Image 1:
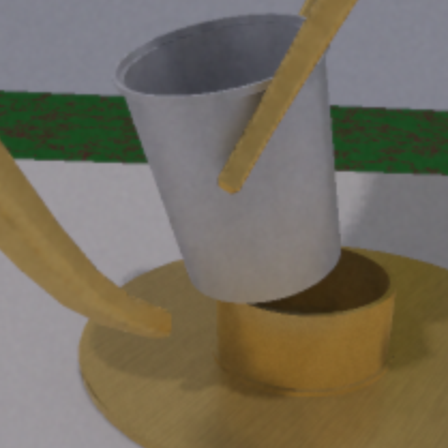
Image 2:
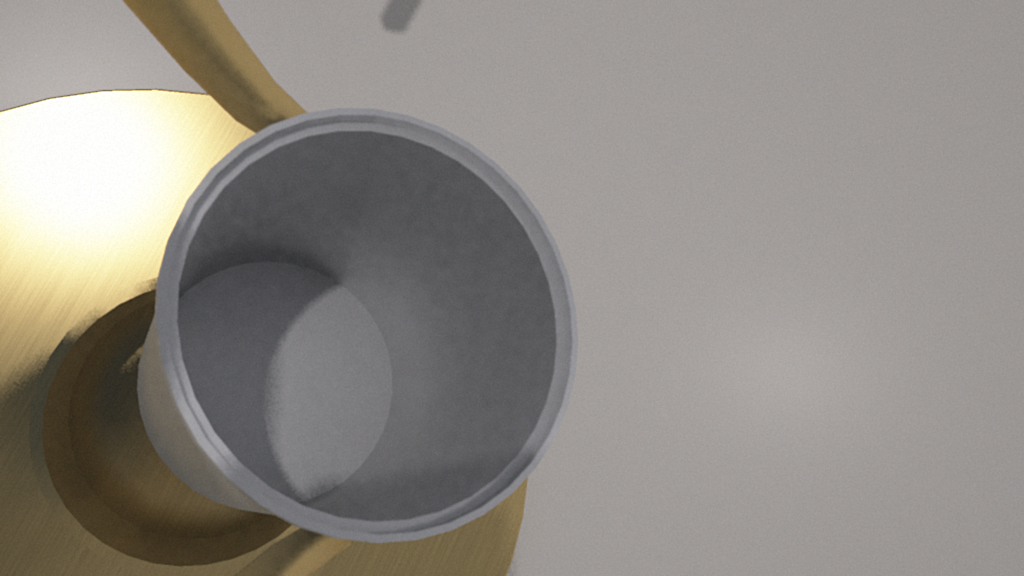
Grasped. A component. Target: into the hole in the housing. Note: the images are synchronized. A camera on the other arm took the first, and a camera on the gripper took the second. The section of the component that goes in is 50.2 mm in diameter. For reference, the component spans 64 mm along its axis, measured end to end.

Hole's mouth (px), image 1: (306, 274)
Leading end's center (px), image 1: (264, 256)
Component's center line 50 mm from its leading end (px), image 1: (231, 103)
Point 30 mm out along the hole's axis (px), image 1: (311, 187)
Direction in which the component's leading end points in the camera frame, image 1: [0.14, 0.72, 0.68]
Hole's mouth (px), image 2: (200, 422)
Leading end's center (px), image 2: (275, 380)
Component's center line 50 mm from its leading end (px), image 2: (359, 332)
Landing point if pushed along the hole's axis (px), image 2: (273, 379)
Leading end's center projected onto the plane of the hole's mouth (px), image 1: (263, 283)
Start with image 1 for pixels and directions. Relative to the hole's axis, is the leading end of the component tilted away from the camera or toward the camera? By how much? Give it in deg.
Away, 10°
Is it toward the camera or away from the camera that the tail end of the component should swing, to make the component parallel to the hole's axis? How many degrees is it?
Away, 10°
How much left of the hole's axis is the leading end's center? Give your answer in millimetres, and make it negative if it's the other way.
14.3
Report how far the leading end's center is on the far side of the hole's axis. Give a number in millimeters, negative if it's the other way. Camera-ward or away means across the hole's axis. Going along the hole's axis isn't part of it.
-8.3
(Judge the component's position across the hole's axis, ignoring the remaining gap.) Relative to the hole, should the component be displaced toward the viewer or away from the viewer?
Away from the viewer
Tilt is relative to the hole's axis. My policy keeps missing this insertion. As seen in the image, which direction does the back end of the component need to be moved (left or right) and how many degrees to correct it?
Right, 11 degrees
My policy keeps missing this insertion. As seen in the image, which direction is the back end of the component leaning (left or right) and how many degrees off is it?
Left, 11 degrees
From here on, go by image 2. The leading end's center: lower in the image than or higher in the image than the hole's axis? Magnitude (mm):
Higher, 8.6 mm
